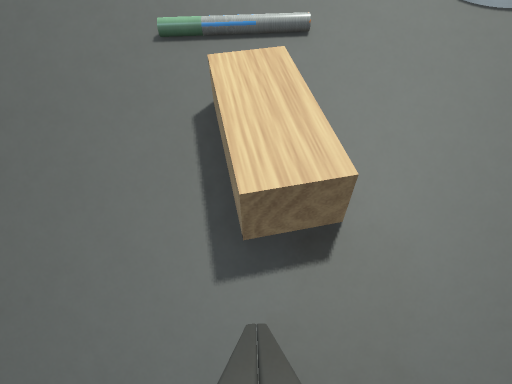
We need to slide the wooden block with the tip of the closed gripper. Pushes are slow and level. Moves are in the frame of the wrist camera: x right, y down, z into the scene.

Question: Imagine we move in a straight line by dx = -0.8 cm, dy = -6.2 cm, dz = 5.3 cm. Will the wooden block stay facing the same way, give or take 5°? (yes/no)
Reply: no

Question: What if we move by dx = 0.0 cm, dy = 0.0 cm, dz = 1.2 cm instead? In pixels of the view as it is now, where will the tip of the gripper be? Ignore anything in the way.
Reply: (256, 314)

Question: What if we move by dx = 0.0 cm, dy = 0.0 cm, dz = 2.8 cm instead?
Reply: (256, 298)

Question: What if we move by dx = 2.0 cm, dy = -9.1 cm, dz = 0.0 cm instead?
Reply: (317, 47)

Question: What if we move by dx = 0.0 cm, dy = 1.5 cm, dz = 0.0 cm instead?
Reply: (256, 374)

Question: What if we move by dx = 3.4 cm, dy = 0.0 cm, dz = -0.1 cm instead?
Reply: (363, 330)
